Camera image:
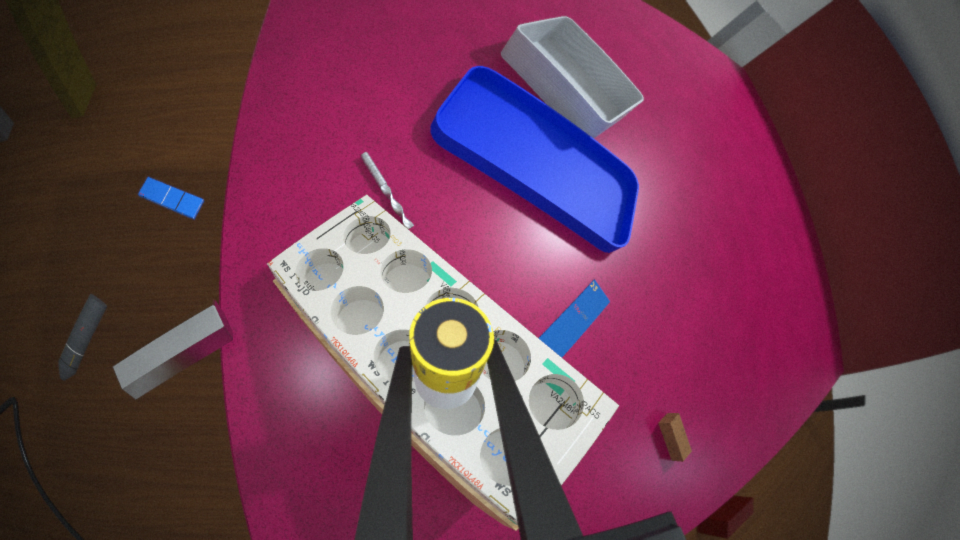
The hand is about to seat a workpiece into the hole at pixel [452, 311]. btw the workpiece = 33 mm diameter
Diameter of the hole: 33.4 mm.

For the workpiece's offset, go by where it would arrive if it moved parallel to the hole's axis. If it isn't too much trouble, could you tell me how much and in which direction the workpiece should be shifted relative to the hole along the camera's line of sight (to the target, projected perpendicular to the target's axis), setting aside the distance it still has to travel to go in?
45.5 mm away from the camera

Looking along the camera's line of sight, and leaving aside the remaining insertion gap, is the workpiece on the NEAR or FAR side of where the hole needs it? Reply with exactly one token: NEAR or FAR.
NEAR

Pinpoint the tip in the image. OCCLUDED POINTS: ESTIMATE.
x=445, y=379

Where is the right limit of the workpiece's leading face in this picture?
x=476, y=383

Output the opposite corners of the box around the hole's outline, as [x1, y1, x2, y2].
[424, 287, 479, 336]

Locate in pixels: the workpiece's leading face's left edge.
x=415, y=375

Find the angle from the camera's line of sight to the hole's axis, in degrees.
27°

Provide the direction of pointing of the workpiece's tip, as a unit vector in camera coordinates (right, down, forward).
[-0.10, 0.54, 0.83]

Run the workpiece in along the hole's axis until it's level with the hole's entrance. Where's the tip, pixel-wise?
x=444, y=383

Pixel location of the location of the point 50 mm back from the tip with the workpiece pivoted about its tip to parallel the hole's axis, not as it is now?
x=450, y=345
